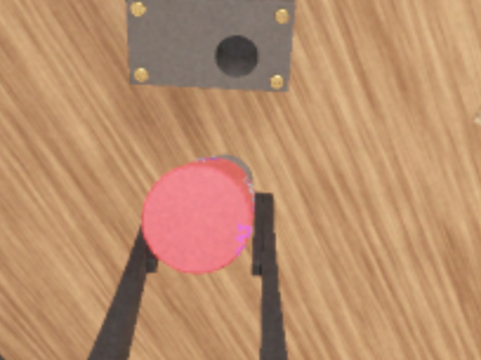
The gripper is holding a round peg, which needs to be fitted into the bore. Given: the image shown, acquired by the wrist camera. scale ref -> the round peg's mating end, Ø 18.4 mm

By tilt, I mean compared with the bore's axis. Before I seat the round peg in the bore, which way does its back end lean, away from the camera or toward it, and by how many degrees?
Toward the camera, by 26 degrees.
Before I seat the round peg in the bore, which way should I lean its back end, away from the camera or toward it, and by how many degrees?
Away from the camera, by 26 degrees.
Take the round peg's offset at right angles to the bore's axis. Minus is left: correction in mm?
-2 mm
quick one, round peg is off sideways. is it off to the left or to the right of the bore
to the right
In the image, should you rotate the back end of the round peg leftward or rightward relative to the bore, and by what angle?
Rightward, 3°
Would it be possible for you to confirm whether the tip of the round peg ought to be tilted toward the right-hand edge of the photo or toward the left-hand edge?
It ought to be tilted toward the left-hand edge.
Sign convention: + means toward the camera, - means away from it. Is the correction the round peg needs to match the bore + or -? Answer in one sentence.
The correction is +.
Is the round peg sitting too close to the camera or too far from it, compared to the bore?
Too far
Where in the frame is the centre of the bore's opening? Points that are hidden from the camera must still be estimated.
[236, 56]
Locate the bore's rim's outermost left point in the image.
[215, 53]
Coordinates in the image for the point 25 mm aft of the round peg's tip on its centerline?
[220, 189]
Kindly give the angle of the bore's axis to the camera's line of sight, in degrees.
20°
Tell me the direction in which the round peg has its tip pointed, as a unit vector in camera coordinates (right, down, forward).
[0.05, -0.09, 0.99]
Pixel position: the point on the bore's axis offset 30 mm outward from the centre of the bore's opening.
[233, 82]
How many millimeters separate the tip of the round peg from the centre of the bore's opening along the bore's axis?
Unclear from this far: about 71 to 101 mm. A closer look would help.
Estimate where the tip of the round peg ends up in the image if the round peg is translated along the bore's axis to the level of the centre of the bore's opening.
[238, 81]
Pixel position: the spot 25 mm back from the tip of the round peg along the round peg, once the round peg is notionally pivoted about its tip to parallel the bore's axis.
[220, 225]
